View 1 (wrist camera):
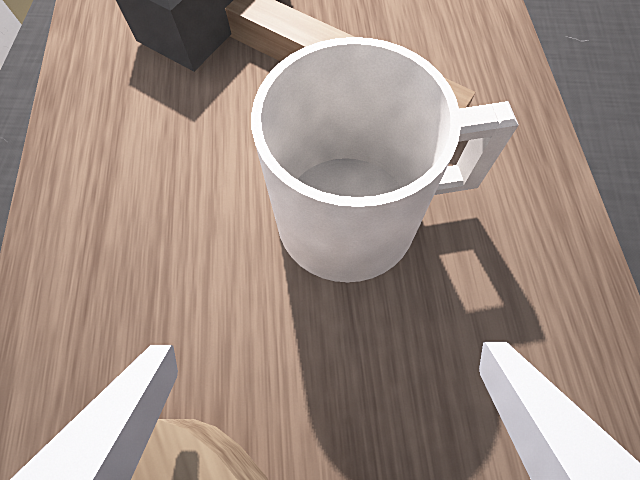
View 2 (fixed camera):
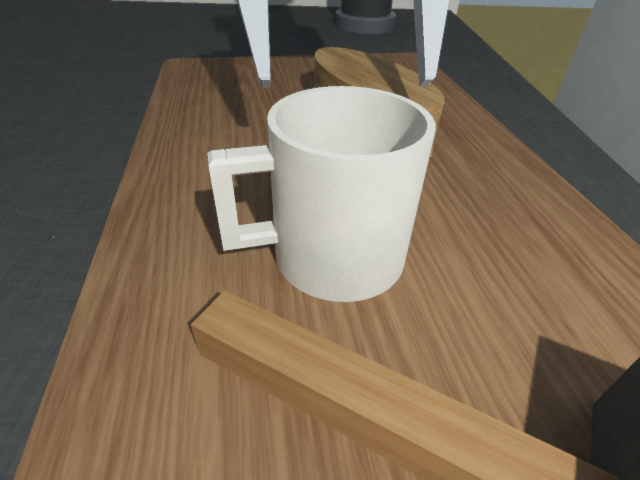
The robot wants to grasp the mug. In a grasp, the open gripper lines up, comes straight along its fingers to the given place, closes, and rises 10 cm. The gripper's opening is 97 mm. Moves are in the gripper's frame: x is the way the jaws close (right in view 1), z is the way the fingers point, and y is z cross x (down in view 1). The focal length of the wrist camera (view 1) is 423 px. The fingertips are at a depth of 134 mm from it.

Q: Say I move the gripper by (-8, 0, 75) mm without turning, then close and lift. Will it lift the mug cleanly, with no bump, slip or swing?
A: No

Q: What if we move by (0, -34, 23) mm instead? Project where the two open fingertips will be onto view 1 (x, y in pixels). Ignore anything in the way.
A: (182, 232) and (470, 229)

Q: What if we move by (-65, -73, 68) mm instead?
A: (43, 104) and (282, 100)

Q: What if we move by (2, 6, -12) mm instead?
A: (171, 401) and (498, 399)

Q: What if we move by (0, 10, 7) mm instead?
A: (186, 370) and (470, 367)
